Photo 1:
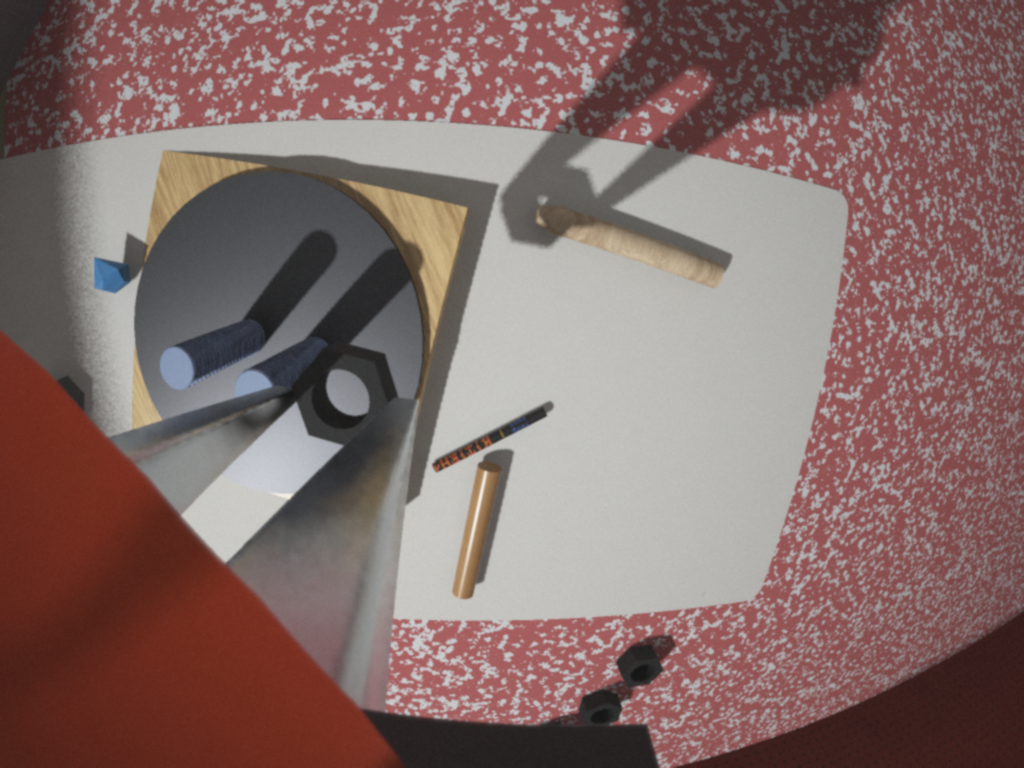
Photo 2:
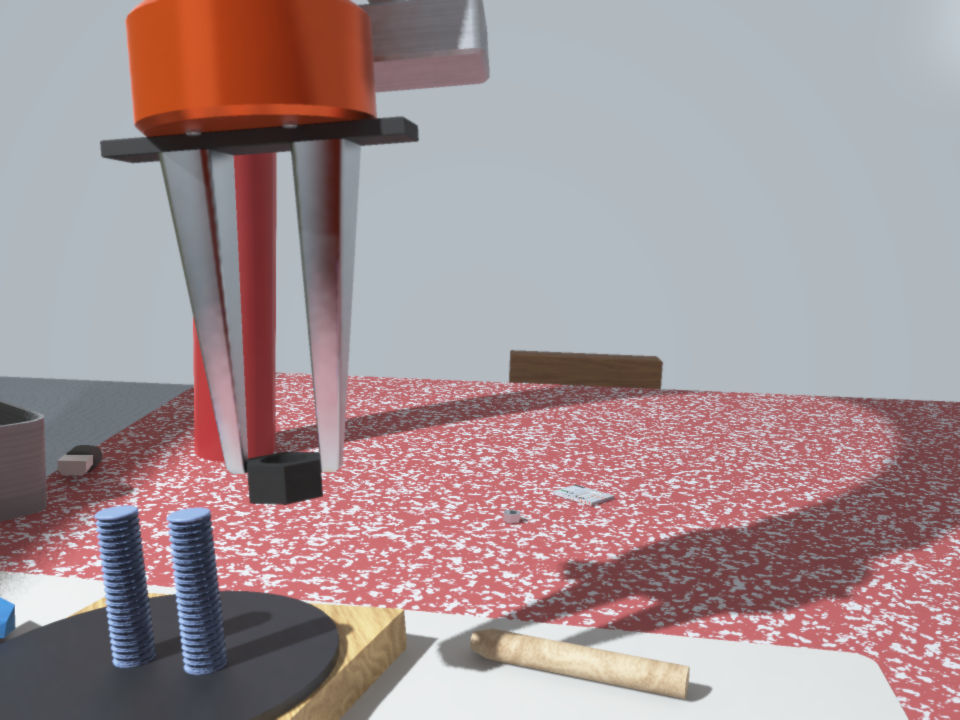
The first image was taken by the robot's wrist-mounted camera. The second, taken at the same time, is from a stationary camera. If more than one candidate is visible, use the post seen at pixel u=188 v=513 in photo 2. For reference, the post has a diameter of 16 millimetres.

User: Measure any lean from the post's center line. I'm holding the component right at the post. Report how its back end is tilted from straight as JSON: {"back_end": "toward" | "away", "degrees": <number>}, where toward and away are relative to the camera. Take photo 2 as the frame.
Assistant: {"back_end": "away", "degrees": 2}

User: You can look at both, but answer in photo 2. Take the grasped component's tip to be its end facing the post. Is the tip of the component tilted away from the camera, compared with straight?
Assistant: No

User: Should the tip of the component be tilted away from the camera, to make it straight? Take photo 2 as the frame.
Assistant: Yes

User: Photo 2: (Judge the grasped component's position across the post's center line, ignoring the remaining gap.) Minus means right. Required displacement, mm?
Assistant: 34.8 mm

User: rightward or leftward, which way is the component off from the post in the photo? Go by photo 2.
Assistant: rightward

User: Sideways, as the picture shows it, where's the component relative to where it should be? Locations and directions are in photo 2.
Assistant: Too far right
